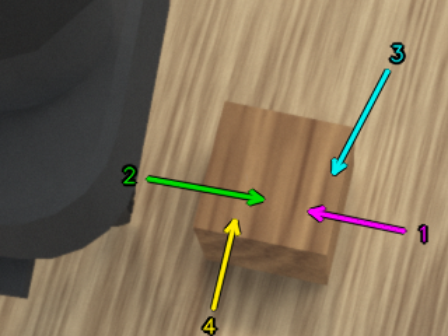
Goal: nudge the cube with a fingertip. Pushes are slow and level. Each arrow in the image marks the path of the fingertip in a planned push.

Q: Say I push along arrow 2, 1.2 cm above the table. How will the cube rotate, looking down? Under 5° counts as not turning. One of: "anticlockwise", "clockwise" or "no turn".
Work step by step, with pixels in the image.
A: The push goes from (148, 178) to (261, 199).
In the image, it goes mostly right.
The center of mass is at (277, 196). Projected to the push's height, it's at (278, 202).
The push's line passes through the center of mass.
Pushing right, through the center of mass, slides it with almost no turn.
Answer: no turn
